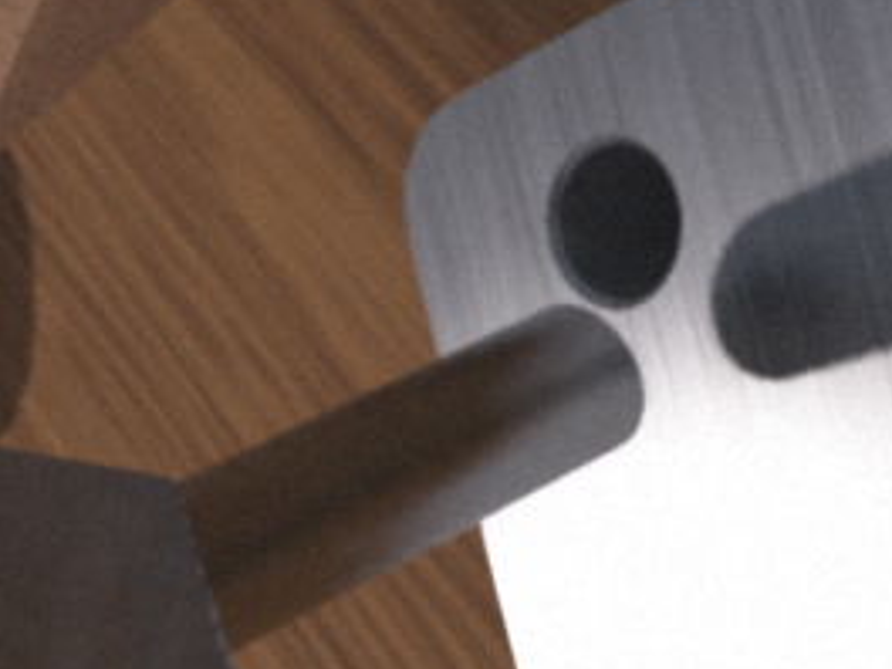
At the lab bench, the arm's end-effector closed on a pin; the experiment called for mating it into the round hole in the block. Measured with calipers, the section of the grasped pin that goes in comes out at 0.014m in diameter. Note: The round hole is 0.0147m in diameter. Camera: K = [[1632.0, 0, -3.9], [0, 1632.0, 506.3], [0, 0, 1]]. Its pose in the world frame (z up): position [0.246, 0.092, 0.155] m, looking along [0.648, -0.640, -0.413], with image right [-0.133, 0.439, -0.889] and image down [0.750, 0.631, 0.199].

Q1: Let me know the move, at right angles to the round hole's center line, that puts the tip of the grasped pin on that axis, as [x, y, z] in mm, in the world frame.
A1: [-6.5, -12.4, 0.0]
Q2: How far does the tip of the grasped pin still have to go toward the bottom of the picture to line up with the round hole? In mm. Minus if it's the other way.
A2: -13.1
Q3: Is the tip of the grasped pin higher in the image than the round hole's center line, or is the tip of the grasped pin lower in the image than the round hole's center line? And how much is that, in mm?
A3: 13.1 mm lower
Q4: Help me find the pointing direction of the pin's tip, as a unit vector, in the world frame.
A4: [-0.16, -0.11, -0.98]
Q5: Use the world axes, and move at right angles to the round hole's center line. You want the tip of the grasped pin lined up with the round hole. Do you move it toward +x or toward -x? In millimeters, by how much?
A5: 6.5 mm -x
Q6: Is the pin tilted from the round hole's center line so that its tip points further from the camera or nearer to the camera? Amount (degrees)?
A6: 1.3° nearer
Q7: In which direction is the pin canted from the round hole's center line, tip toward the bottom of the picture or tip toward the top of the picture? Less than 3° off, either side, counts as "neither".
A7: up
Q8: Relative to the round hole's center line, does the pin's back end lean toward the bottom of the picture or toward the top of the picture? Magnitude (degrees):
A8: 11.1° down
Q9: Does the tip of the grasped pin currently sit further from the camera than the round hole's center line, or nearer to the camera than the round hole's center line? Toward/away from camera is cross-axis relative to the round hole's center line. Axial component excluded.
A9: nearer
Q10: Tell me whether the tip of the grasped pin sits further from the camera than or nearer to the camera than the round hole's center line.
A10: nearer
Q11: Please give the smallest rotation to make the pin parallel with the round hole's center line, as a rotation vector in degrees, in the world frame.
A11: [6, -9, 0]
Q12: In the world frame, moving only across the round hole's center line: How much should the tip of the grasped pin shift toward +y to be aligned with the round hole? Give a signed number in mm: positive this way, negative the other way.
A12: -12.4
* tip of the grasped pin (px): [586, 375]
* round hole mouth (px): [611, 223]
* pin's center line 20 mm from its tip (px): [417, 460]
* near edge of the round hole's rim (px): [673, 207]
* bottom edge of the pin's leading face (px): [608, 440]
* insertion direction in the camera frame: [0.89, -0.20, 0.41]
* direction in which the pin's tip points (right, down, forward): [0.84, -0.38, 0.37]
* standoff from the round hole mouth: 11.1 mm
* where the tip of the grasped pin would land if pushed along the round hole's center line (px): [677, 355]
